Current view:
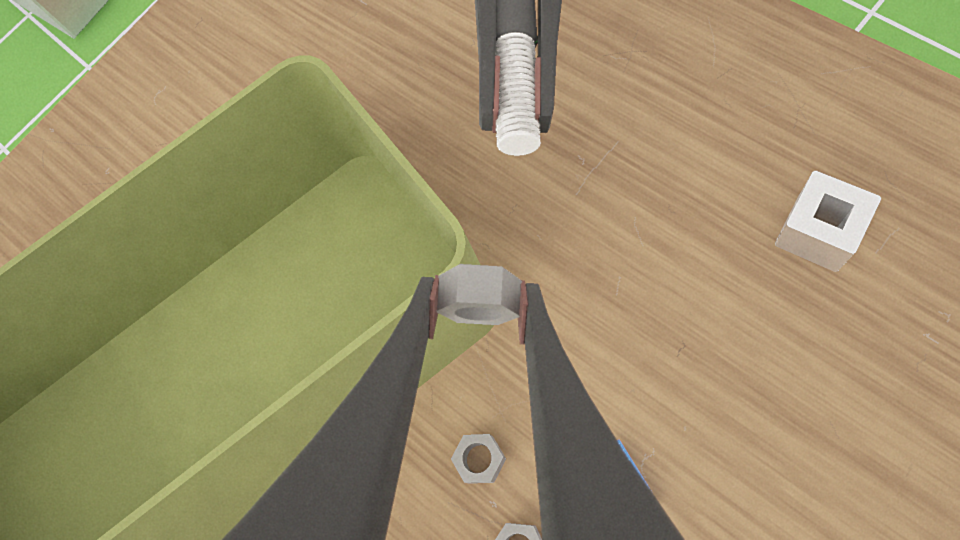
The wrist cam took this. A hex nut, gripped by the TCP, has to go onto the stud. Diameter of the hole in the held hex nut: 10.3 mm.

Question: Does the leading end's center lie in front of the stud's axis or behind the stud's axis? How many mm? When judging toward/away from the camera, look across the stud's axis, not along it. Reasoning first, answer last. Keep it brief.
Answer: Leading end at (480, 277), stud at (518, 145)
Gap along the axis ≈ 27.8 mm
Pushed straight on, it lands at (477, 165)
Its miss has a component of 18.0 px away from the viewer
Scale that way ≈ 2.14 px/mm
Offset = 18.0 / 2.14 = 8.4 mm
So: Behind, 8.4 mm
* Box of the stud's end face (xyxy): [497, 134, 540, 155]
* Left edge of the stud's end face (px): (497, 146)
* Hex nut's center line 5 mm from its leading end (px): (478, 298)
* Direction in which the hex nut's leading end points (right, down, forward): [0.06, -0.94, 0.34]
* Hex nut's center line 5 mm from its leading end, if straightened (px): (480, 298)
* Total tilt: 5°
